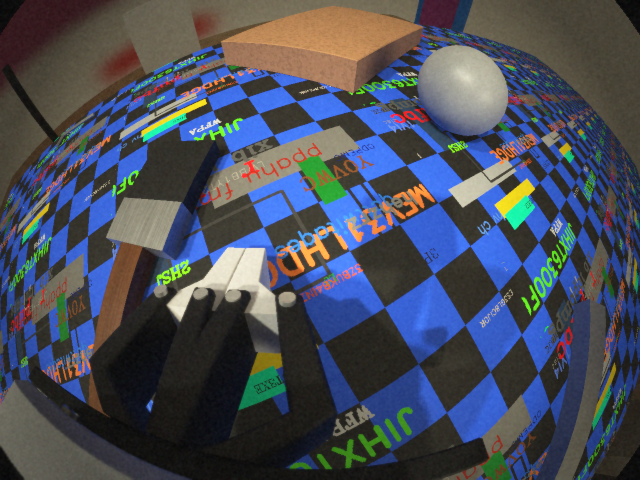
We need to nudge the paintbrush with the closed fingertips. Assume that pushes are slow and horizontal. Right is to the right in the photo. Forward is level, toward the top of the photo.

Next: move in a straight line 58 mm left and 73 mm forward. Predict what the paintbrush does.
It slides, and turns counterclockwise by about 20° (seen from above).

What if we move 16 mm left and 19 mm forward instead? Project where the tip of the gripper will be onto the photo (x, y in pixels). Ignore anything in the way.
(221, 225)
